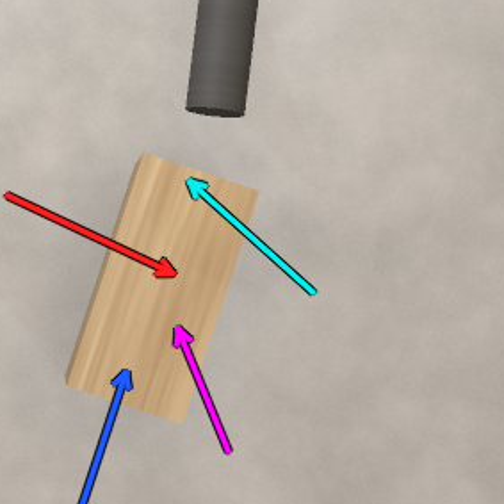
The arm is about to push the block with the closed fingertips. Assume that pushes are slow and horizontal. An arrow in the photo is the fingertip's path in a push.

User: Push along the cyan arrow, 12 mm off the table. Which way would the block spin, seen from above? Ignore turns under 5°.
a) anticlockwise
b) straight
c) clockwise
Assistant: a
